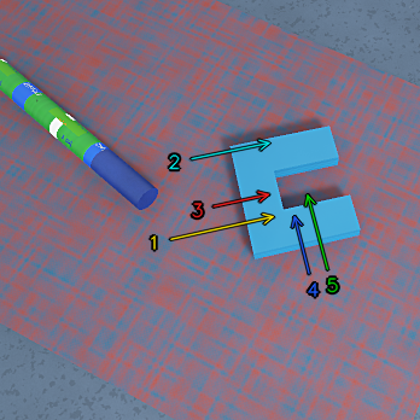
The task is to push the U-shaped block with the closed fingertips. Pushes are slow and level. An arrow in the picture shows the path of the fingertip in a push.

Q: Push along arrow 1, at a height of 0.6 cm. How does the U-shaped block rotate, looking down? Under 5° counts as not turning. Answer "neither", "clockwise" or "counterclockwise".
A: counterclockwise

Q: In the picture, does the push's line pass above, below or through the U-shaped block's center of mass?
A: Below it

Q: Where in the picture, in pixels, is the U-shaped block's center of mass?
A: (287, 191)

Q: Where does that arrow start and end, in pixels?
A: From (170, 239) to (272, 216)
